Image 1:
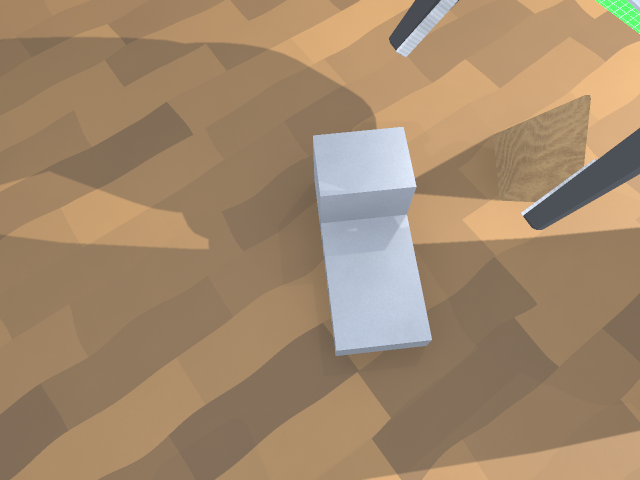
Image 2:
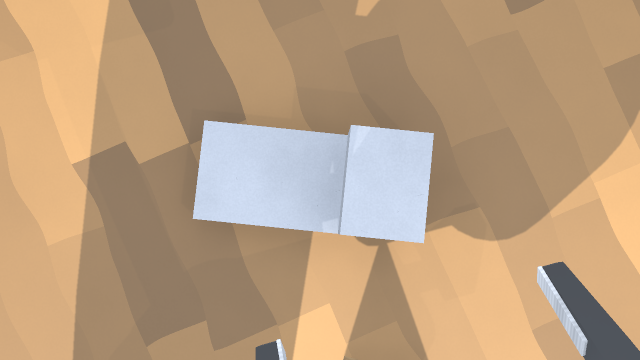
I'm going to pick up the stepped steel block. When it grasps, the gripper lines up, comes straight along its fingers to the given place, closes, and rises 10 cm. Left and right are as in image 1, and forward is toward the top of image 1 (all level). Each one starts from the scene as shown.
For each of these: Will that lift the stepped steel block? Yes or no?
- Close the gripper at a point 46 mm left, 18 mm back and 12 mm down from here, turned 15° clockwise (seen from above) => Yes
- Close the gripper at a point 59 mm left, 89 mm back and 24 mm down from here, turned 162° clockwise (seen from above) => No
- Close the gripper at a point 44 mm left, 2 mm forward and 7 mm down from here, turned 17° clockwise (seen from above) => Yes
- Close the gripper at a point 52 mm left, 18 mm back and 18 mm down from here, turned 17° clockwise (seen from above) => Yes
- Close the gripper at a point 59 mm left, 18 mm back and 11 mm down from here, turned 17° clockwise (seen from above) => Yes
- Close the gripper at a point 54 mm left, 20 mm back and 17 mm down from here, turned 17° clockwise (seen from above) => Yes
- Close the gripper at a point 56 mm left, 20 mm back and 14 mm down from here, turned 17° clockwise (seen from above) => Yes
